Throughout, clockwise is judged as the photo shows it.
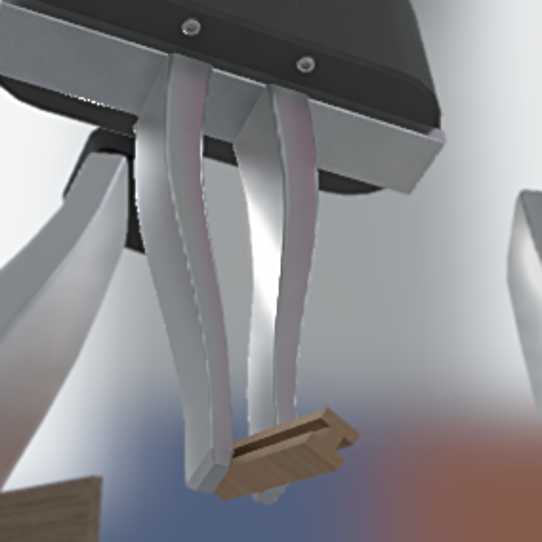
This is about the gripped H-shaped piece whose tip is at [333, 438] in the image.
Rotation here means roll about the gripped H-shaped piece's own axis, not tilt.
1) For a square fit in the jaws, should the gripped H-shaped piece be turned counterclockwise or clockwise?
Counterclockwise
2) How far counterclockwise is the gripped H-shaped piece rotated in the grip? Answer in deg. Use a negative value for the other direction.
-27
